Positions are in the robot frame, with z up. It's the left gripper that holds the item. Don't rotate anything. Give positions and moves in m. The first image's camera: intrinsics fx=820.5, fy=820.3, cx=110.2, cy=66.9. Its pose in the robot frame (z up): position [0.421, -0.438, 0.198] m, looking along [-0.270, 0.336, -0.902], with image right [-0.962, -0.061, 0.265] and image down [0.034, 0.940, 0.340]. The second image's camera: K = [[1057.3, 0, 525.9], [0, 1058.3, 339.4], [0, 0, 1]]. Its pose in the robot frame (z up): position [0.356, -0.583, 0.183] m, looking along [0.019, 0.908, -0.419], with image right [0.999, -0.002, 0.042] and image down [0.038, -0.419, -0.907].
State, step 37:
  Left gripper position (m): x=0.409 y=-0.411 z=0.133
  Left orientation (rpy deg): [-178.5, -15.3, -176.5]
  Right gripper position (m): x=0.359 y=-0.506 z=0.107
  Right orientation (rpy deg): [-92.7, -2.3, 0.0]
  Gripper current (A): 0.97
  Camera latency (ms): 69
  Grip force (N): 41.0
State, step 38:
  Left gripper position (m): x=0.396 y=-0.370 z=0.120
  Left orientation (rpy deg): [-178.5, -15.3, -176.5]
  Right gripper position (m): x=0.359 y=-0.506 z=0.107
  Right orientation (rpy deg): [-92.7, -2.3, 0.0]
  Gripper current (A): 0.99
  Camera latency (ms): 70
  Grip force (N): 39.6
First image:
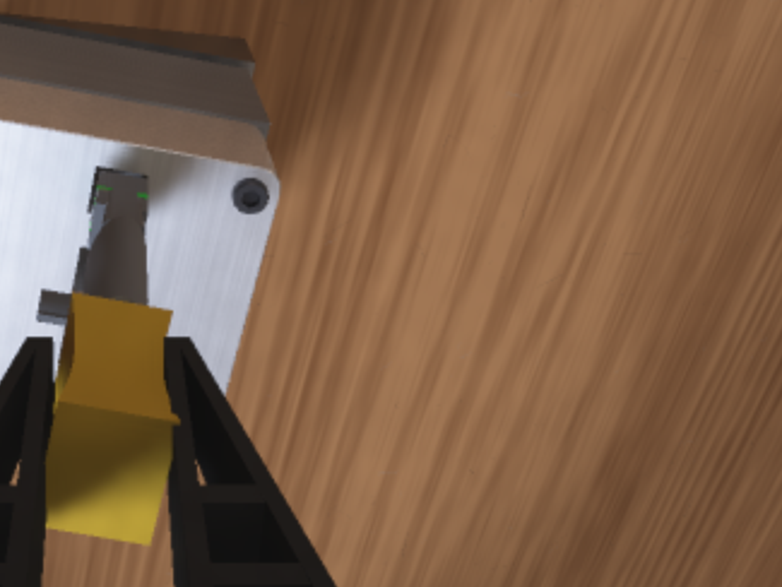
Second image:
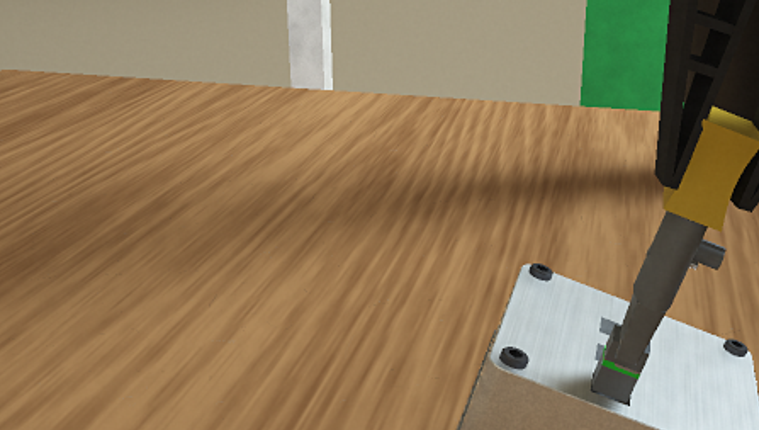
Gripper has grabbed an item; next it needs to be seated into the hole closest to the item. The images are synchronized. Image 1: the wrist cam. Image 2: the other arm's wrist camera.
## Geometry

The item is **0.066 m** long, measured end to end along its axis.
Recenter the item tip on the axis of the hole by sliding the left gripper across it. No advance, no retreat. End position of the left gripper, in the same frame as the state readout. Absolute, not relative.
x=0.396 y=-0.370 z=0.120
